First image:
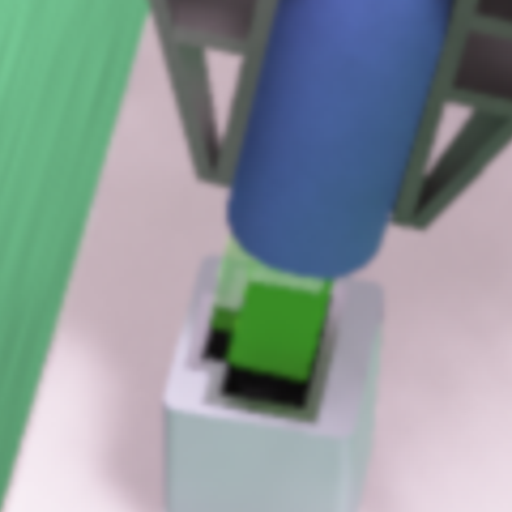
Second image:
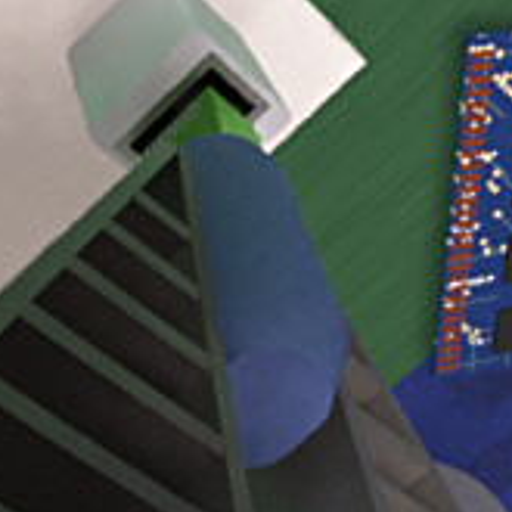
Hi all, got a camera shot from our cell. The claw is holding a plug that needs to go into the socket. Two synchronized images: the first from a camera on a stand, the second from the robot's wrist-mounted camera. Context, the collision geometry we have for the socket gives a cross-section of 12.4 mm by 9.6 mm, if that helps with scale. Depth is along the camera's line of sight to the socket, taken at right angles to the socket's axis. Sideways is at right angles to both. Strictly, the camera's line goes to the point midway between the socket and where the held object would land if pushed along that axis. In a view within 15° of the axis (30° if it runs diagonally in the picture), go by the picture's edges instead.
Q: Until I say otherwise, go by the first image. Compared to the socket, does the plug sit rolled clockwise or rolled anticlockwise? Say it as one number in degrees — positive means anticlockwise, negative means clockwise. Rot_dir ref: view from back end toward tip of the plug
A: +3

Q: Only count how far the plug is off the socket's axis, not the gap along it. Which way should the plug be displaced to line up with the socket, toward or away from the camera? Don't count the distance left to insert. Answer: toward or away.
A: toward

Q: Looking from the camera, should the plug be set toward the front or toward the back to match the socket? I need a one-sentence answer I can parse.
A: It should be set toward the front.

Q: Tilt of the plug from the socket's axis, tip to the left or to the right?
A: left

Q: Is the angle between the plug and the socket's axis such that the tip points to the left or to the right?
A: left
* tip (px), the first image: (276, 318)
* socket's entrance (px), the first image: (276, 344)
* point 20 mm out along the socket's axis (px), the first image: (283, 193)
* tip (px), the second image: (192, 143)
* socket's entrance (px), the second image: (192, 126)
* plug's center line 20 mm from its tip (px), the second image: (214, 231)
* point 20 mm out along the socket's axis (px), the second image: (237, 223)
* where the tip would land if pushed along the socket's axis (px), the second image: (187, 133)
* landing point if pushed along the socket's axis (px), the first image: (276, 335)
